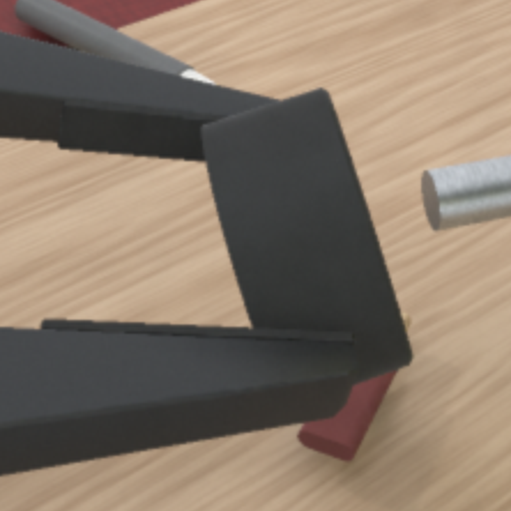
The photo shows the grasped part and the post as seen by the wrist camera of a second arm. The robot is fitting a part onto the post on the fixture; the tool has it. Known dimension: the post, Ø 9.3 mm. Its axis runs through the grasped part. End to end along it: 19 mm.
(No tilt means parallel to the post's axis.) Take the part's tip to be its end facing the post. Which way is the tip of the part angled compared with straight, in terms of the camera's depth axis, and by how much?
Toward the camera, 11°
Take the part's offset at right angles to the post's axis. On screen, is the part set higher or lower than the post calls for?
lower
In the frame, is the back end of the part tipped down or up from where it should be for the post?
down
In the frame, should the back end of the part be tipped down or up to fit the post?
up
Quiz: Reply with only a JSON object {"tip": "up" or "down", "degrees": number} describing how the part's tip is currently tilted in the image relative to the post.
{"tip": "up", "degrees": 8}
